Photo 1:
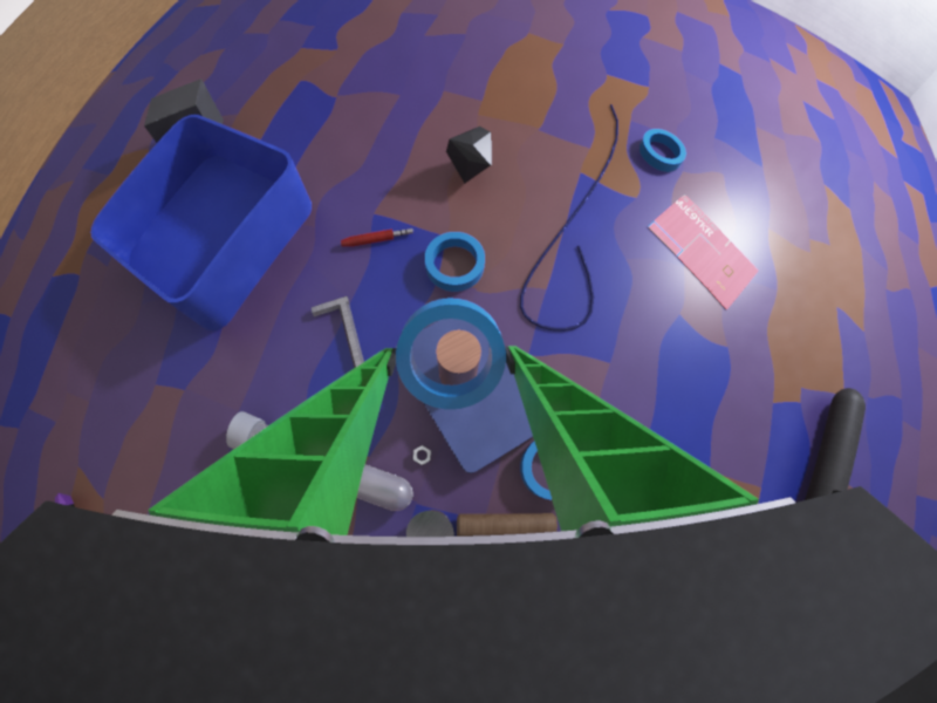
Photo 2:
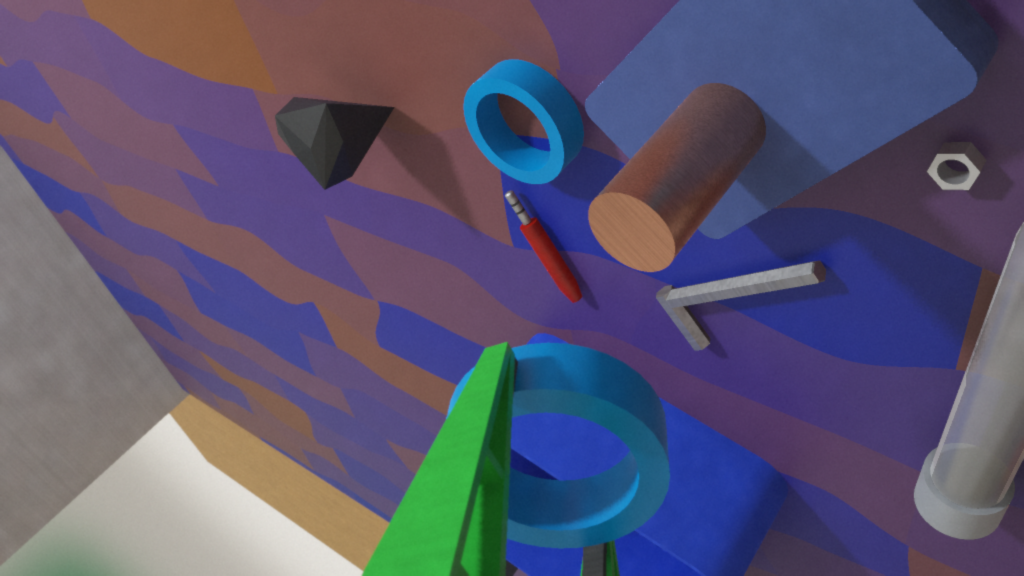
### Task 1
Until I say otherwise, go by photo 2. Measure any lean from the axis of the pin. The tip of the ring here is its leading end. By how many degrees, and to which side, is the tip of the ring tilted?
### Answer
21.7° to the left
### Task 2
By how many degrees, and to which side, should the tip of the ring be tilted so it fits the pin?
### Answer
21.7° to the right
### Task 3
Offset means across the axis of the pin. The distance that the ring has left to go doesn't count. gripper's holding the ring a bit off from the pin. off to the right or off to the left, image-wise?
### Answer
to the right
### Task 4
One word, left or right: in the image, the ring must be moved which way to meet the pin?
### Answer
left
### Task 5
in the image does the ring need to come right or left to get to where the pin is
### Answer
left
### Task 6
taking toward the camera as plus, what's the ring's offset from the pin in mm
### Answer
+8.1 mm
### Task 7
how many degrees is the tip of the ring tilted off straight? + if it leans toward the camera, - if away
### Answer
-26.3°
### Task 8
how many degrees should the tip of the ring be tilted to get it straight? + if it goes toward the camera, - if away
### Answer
+26.3°
